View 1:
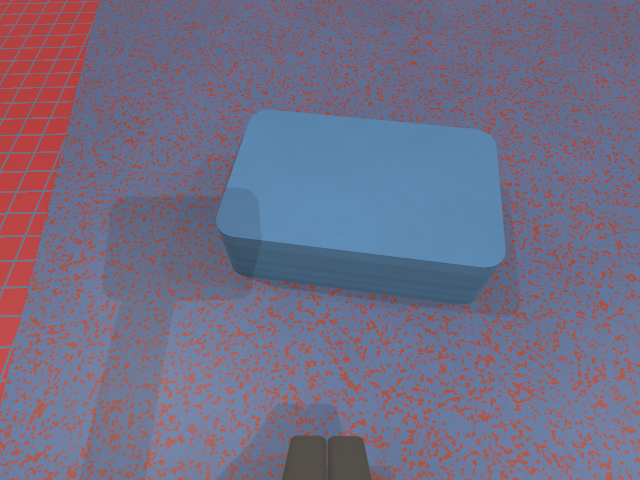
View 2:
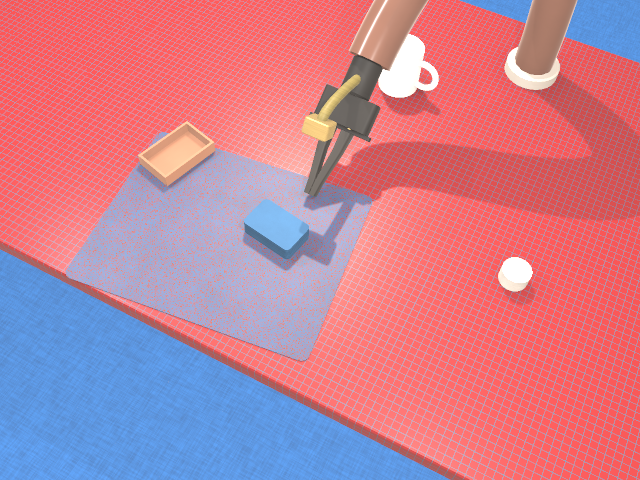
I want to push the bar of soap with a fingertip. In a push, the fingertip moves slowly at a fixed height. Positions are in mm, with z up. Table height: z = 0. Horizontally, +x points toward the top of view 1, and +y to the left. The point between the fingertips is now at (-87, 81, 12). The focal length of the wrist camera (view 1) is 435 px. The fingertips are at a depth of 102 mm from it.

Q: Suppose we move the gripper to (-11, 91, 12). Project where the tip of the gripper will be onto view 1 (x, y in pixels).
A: (294, 208)

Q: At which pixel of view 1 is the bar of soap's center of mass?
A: (361, 202)

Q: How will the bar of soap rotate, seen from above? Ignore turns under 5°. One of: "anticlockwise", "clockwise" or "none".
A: clockwise

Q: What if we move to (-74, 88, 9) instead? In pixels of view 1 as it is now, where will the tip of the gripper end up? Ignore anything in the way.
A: (299, 412)
